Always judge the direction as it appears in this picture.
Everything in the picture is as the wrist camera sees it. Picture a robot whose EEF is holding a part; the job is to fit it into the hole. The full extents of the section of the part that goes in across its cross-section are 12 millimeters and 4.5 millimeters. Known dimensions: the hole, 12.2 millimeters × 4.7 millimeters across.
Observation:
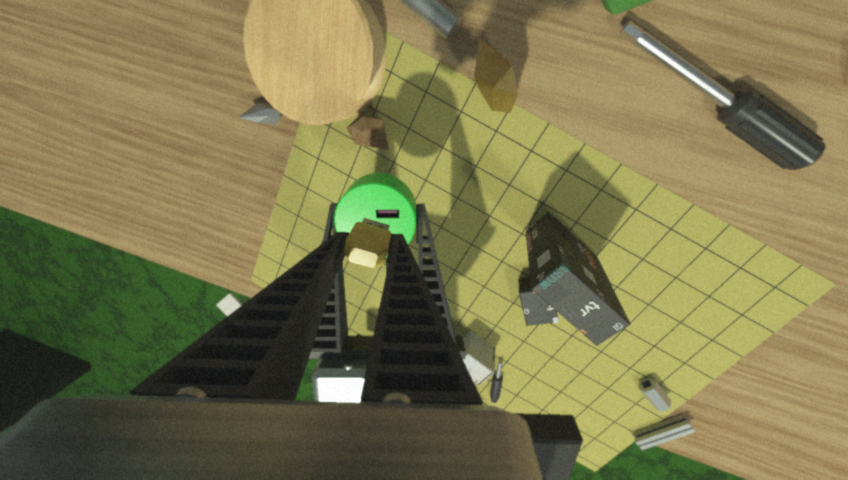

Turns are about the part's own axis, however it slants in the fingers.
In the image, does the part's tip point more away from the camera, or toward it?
Away
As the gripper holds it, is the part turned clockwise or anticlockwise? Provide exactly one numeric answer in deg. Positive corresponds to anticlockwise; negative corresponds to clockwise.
-15
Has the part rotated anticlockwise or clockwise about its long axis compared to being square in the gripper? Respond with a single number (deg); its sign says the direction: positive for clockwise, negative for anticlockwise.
15
